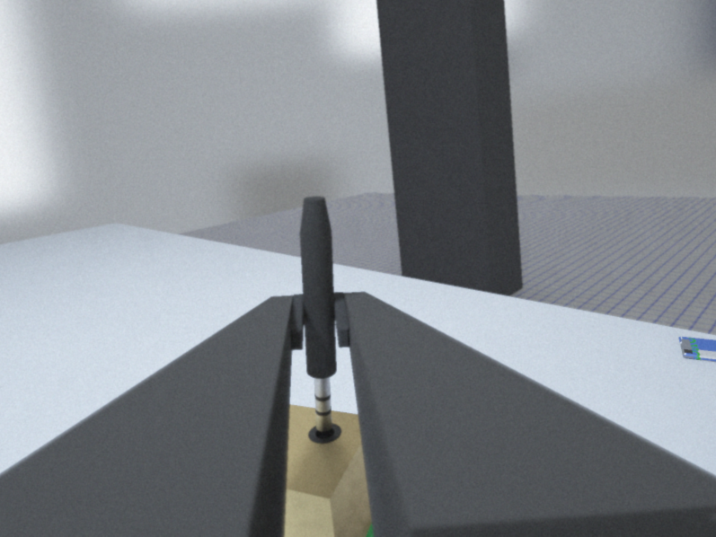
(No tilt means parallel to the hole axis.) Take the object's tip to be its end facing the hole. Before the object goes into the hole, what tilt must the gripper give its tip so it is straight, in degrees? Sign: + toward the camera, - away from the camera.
+4.8°
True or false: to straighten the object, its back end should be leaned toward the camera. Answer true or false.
false
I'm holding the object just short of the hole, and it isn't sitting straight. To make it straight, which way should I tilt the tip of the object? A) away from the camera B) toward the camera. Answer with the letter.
B
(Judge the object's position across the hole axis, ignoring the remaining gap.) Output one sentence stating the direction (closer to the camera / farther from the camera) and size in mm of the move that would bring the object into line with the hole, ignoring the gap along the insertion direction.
Move it 1.3 mm closer to the camera.
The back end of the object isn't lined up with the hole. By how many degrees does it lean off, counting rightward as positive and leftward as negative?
+3.8°
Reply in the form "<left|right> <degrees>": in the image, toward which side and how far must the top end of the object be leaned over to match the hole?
left 3.8
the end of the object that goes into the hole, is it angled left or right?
left
